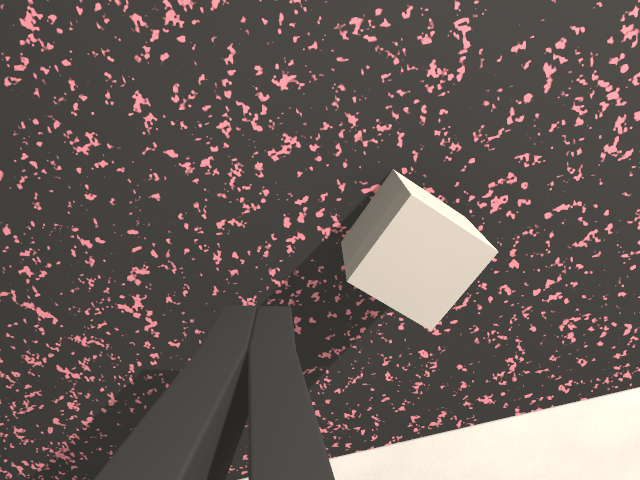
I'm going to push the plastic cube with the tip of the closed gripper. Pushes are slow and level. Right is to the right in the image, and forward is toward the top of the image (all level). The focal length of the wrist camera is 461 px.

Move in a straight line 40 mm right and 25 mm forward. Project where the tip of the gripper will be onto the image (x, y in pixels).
(403, 255)

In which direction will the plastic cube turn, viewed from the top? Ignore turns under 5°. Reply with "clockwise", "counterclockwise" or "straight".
clockwise
